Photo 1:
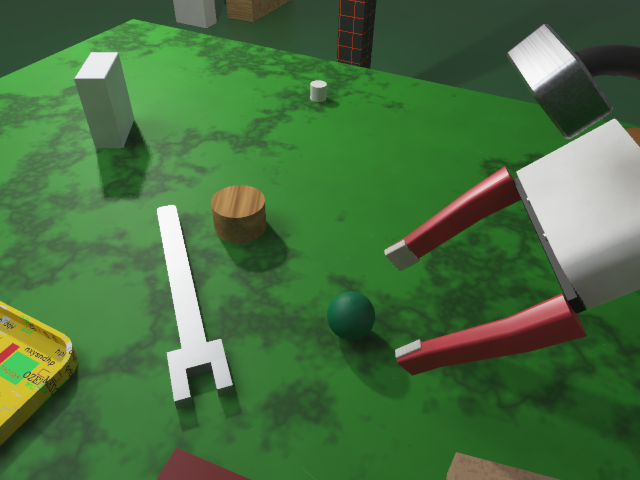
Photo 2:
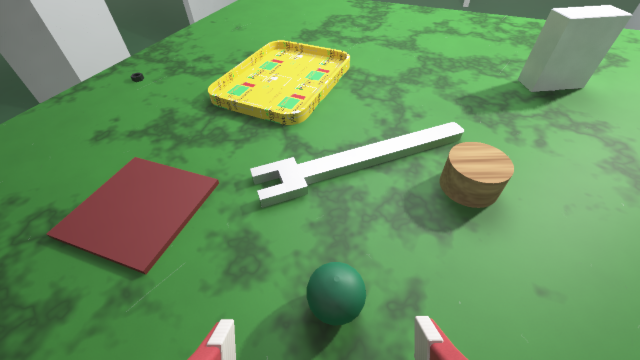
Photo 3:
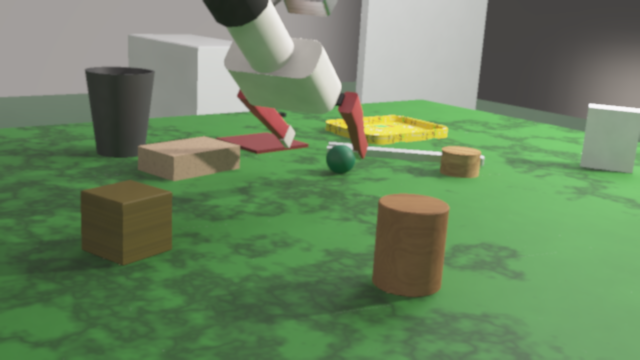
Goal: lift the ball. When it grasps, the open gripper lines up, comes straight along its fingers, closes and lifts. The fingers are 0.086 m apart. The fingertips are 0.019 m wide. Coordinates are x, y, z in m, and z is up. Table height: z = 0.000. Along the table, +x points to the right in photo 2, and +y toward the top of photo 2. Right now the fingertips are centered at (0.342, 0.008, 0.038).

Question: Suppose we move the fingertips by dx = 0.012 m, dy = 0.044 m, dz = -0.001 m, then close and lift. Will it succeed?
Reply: No
